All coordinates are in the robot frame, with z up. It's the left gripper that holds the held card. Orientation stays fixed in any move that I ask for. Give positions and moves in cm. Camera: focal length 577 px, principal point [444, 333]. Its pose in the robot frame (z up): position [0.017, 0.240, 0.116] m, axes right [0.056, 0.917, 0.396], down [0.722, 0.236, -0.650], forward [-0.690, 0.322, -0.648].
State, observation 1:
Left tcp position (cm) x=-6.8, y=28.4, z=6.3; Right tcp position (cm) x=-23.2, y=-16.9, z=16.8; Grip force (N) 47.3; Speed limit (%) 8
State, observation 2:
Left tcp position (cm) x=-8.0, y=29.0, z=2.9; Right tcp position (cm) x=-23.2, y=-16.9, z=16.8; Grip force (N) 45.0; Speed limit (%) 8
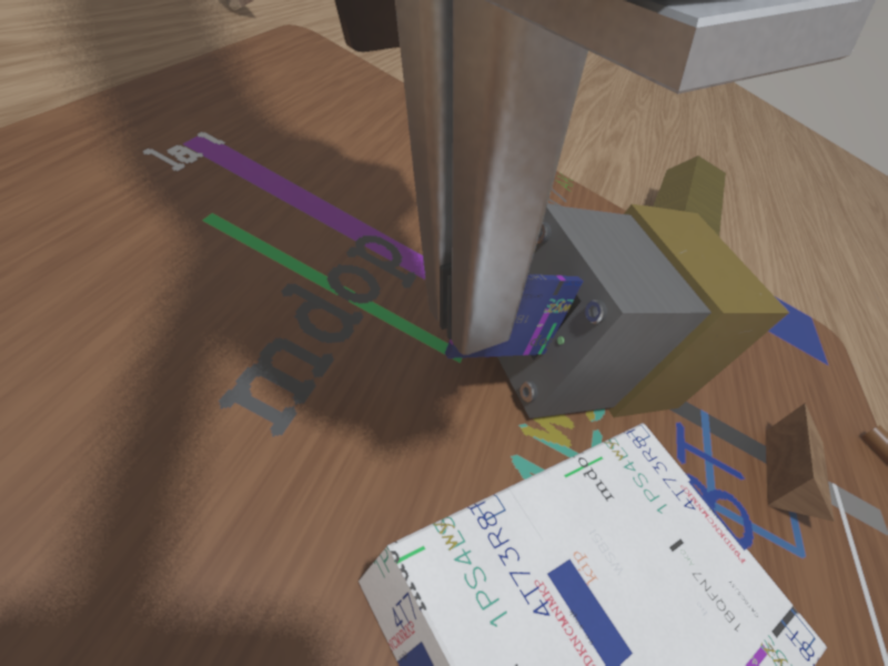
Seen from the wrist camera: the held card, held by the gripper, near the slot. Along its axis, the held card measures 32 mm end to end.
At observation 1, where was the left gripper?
x=-6.8, y=28.4, z=6.3

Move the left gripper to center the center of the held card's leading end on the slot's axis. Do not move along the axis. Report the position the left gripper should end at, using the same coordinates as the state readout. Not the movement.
x=-8.0, y=29.0, z=2.5
